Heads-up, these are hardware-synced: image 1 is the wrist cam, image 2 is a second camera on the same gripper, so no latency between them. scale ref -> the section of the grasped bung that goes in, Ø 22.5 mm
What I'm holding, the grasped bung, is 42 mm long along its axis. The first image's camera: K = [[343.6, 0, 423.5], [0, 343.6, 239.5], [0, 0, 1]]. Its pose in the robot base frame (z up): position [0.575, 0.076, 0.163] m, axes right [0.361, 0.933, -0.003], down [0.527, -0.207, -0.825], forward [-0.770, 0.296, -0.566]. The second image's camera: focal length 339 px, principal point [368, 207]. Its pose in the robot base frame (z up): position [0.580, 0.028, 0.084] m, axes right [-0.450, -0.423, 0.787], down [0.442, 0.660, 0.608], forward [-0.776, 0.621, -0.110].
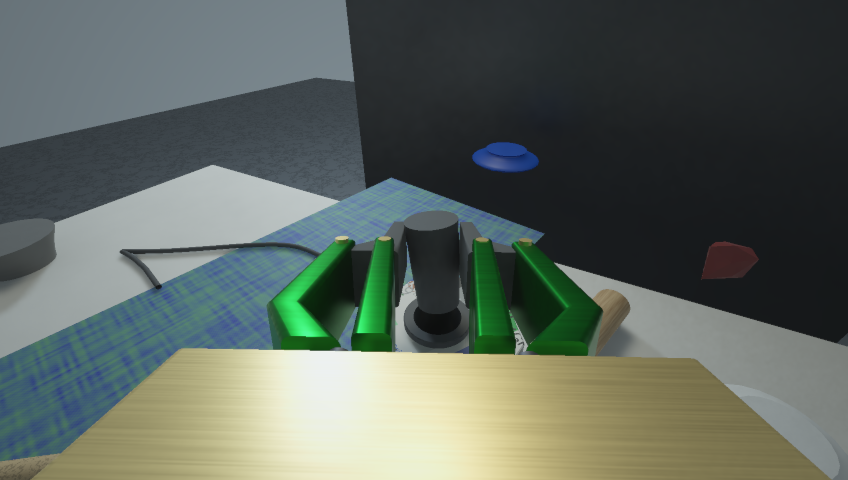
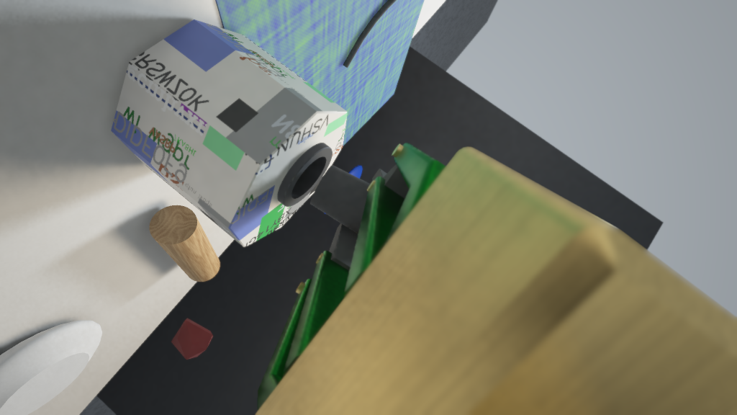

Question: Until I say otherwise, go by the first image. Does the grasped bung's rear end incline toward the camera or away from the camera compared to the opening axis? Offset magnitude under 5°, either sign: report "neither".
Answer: away

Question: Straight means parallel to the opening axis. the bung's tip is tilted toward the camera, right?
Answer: yes

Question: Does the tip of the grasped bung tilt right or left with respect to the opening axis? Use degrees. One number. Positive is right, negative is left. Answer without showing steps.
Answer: 6

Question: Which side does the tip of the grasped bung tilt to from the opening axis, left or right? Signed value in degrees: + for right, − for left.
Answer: 6

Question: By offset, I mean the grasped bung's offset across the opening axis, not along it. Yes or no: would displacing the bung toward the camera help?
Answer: Yes

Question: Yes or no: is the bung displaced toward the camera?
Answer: No

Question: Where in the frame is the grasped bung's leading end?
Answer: [438, 301]

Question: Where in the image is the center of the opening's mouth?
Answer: [437, 315]

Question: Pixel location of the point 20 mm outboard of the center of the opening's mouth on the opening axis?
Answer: [438, 284]

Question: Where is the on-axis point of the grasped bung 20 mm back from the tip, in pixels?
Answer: [435, 265]

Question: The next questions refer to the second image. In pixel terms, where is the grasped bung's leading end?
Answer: [321, 184]

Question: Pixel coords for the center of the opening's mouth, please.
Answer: [309, 178]

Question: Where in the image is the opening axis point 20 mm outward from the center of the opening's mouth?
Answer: [344, 205]

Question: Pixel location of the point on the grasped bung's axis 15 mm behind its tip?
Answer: [350, 200]

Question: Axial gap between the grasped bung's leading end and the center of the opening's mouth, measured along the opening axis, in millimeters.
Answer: 5 mm

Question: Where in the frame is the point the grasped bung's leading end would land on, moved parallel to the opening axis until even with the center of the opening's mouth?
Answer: [313, 178]

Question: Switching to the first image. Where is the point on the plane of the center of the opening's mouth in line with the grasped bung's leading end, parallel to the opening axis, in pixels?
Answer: [438, 308]

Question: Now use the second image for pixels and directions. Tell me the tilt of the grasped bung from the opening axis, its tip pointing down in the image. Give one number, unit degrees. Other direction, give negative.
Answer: 8
